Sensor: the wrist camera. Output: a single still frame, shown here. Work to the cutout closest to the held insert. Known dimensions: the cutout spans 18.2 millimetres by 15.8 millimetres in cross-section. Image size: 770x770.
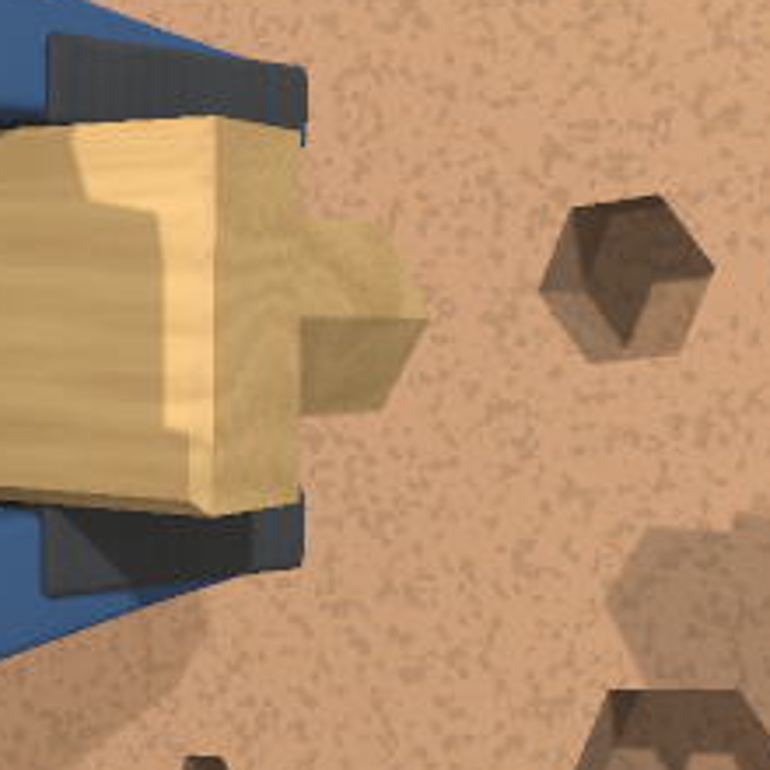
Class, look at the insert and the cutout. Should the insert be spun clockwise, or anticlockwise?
anticlockwise
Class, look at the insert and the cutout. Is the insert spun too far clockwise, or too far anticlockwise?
clockwise
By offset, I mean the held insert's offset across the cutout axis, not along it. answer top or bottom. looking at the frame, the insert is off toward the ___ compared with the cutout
bottom
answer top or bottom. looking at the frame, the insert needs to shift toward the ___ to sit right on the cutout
top
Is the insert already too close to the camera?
No
